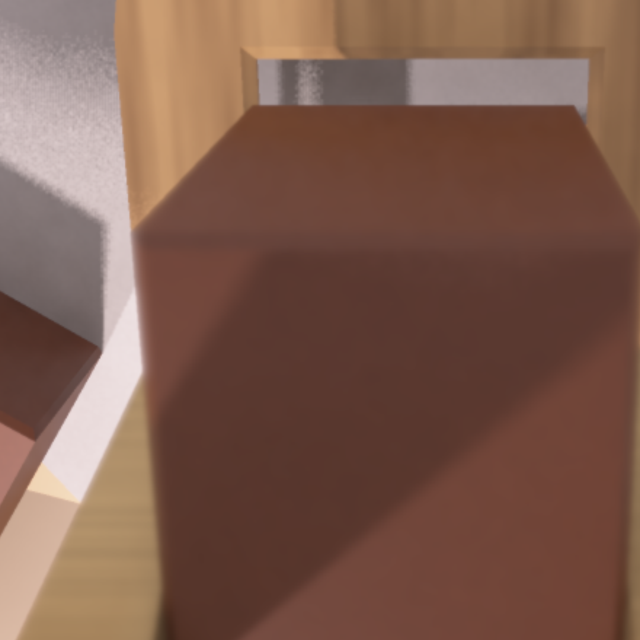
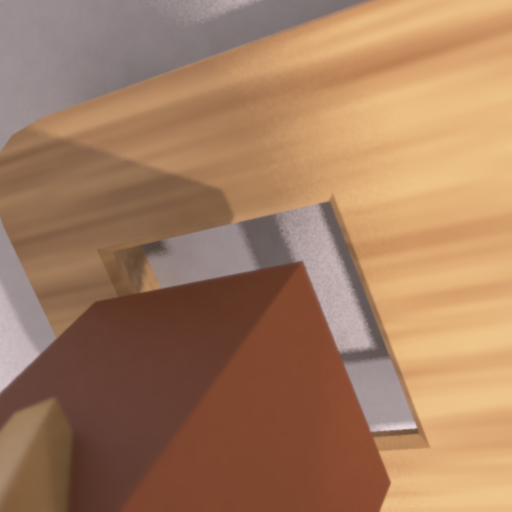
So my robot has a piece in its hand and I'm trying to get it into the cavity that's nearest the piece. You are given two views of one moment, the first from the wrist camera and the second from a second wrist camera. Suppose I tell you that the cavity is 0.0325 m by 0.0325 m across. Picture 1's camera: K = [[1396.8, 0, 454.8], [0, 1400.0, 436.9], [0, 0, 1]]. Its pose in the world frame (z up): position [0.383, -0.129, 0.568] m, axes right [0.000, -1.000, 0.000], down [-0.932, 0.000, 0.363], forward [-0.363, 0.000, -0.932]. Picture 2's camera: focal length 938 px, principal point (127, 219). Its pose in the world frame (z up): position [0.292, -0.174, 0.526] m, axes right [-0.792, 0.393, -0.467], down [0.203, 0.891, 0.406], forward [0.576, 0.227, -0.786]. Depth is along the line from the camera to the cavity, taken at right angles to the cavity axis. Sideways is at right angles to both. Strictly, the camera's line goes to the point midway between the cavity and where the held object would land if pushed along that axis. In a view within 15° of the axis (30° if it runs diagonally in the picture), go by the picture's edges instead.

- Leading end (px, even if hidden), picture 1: (415, 260)
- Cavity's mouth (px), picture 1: (423, 226)
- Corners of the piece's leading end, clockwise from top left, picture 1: (262, 112), (564, 112), (556, 397), (276, 397)
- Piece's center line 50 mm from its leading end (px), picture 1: (393, 460)
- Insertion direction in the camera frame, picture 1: [0.00, -0.36, 0.93]
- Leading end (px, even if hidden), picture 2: (239, 384)
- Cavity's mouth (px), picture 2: (255, 343)
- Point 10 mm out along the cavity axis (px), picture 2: (225, 385)
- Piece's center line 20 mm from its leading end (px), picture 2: (167, 488)
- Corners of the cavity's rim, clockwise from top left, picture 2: (107, 255), (326, 205), (417, 439), (197, 455)
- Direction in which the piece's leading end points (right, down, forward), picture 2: [0.47, -0.41, 0.79]
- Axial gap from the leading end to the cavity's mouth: 9.0 mm
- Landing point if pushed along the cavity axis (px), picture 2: (264, 346)
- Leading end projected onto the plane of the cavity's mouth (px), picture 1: (417, 238)
